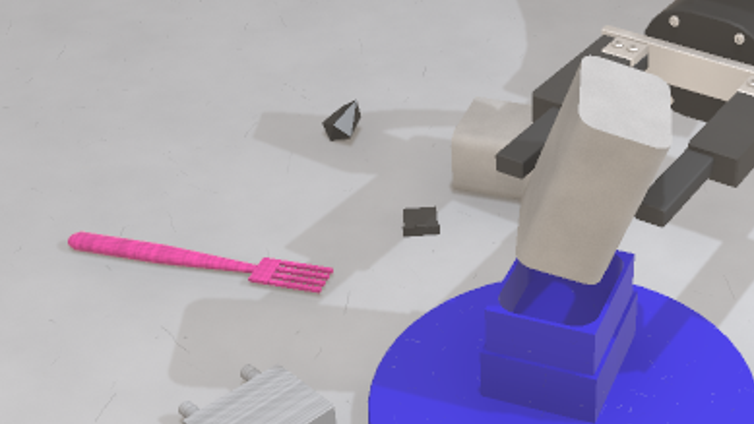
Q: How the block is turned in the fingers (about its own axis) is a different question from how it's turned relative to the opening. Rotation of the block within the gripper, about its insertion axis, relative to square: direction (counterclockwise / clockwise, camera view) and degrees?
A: counterclockwise, 30°
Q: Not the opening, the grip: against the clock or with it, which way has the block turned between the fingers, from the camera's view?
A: against
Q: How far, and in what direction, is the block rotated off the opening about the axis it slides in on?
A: 17 degrees counterclockwise
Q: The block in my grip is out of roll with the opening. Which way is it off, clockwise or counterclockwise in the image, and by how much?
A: Counterclockwise, by 17°.
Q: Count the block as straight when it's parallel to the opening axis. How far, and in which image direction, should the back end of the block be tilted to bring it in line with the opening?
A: 19° to the left
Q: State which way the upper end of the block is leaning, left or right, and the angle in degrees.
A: Right, 19 degrees
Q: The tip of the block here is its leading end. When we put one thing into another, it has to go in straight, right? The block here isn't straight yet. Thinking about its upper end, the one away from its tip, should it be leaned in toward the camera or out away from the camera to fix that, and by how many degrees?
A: Out away from the camera, 6 degrees.
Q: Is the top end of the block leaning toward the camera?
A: Yes
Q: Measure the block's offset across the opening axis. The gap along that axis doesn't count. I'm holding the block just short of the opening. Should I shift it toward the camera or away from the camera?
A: I should shift it toward the camera.
